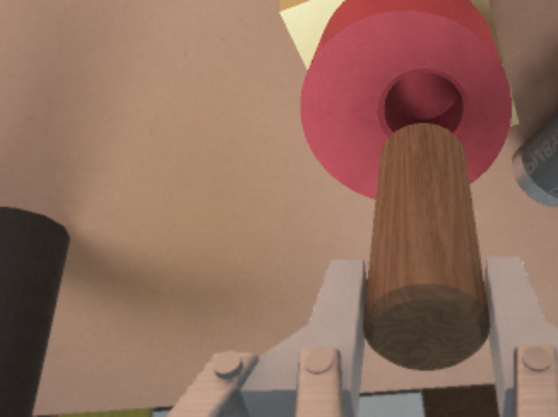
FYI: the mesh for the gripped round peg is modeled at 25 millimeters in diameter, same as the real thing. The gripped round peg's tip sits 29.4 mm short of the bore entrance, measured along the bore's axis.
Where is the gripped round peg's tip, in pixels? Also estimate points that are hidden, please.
[422, 158]
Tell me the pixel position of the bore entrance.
[423, 113]
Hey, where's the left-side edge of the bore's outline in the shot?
[383, 114]
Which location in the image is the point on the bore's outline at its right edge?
[463, 111]
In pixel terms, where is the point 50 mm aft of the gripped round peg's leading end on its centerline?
[425, 276]
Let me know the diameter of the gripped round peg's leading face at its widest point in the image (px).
71 px
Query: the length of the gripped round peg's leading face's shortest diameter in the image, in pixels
61 px
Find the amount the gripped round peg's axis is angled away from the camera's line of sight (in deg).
31.0°
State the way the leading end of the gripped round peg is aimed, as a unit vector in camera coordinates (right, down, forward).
[0.01, -0.61, 0.79]
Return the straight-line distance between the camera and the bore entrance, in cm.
18.4 cm
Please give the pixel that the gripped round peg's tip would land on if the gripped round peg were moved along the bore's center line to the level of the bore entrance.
[421, 113]
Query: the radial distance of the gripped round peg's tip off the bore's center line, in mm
0.8 mm
